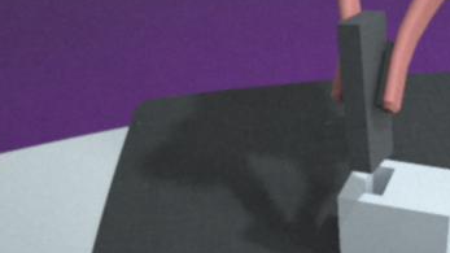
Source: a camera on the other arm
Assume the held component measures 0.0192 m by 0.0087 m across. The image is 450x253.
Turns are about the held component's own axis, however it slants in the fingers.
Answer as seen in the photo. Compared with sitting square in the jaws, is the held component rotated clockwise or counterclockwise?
Clockwise
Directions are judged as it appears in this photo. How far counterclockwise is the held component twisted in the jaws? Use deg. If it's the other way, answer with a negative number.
-9.4
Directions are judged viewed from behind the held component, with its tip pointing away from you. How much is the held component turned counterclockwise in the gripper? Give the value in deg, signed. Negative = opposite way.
-9.4
